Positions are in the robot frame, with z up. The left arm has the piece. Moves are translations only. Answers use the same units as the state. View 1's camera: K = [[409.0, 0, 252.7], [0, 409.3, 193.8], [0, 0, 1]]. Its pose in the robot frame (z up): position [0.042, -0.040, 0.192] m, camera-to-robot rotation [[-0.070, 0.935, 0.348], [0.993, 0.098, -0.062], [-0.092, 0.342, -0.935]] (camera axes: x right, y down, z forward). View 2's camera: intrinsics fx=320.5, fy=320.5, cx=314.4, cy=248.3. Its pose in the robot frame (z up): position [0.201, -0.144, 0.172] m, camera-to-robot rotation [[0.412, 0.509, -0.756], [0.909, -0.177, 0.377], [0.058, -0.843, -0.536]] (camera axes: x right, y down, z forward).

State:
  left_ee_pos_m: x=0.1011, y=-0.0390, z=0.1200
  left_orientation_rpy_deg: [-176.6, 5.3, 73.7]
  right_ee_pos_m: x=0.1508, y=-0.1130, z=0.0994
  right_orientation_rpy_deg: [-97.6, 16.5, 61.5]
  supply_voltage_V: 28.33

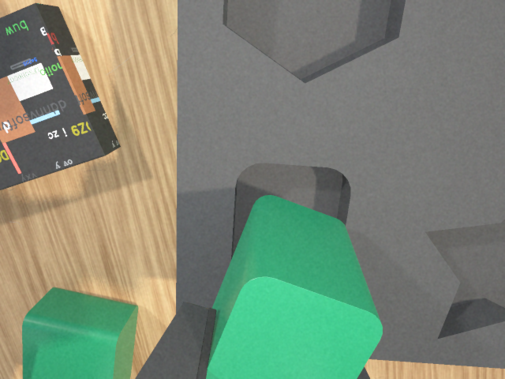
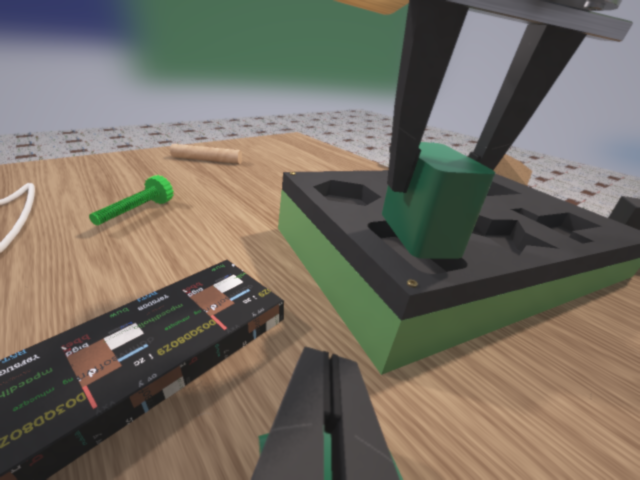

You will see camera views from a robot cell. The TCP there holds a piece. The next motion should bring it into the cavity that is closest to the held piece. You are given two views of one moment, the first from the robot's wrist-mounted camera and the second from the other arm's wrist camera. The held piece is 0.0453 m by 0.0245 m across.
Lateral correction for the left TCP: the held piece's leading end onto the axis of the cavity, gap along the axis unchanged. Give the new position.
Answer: x=0.0971, y=-0.0354, z=0.1197
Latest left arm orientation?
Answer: [-176.6, 5.3, 73.7]
